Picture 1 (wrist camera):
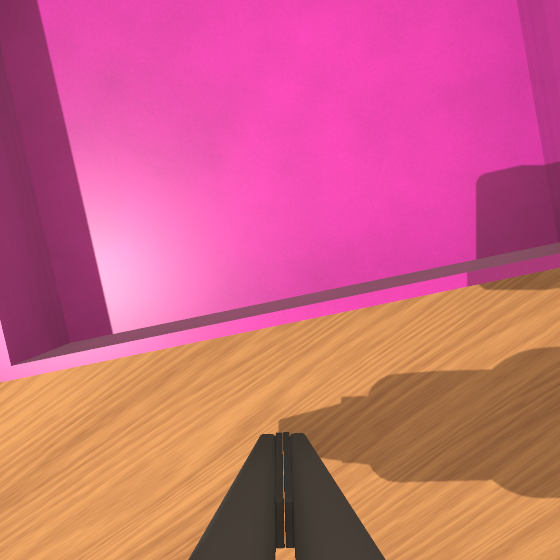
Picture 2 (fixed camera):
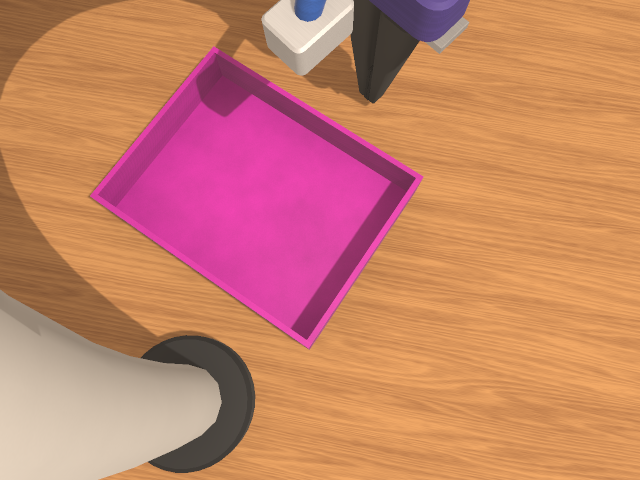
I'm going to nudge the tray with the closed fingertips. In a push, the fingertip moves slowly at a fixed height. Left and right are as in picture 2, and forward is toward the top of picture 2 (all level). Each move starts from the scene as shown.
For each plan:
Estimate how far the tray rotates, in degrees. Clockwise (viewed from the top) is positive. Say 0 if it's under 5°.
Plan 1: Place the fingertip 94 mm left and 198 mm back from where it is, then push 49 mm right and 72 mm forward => -26
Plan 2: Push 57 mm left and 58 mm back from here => 0
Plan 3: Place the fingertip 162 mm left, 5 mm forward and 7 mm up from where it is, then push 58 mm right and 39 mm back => 12
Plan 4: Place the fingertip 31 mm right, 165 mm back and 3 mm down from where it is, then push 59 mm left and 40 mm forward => 0
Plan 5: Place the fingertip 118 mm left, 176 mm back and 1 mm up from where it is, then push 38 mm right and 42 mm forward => -12
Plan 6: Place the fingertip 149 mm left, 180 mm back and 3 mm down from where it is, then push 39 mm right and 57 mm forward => 0
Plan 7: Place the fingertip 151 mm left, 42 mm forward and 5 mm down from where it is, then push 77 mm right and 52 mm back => 23
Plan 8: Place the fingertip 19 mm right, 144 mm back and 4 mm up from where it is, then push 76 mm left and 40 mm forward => 0
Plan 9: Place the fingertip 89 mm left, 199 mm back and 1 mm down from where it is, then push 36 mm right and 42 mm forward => -16
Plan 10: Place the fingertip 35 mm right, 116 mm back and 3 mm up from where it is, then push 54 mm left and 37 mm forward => -12
